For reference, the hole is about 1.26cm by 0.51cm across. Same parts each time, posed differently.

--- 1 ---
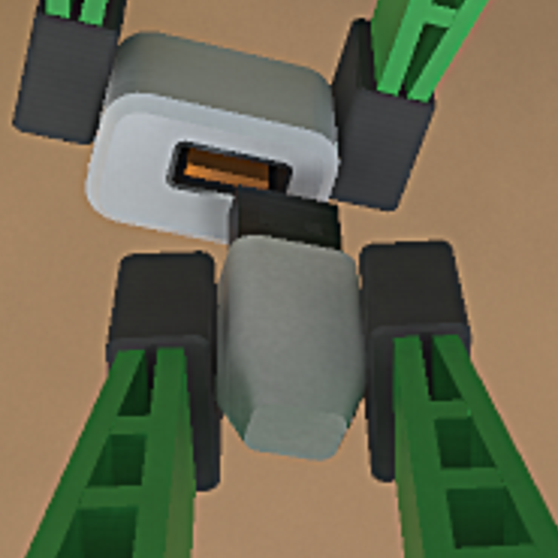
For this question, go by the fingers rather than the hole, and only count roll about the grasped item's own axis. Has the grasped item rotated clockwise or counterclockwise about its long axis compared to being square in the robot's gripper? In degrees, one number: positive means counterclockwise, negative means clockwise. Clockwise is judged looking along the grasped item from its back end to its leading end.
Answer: -18
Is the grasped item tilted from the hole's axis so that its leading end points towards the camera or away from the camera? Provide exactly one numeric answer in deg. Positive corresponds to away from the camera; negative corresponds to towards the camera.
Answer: -5

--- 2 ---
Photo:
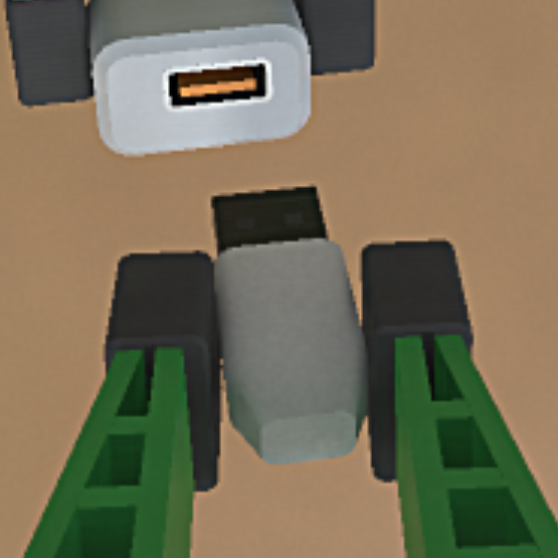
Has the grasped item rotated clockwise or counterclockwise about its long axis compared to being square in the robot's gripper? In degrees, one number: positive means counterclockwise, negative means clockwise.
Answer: -1
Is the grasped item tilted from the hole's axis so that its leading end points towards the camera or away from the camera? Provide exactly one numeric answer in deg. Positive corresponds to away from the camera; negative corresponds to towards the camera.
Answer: -4
